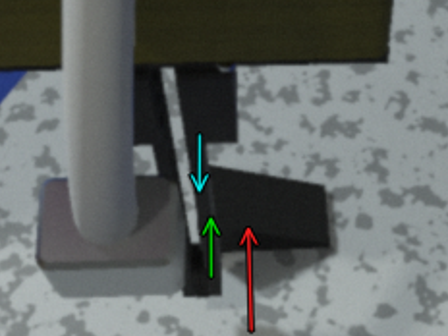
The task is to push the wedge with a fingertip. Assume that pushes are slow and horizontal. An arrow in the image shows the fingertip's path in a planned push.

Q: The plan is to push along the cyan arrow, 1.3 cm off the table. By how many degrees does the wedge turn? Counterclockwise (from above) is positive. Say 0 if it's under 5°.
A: 20
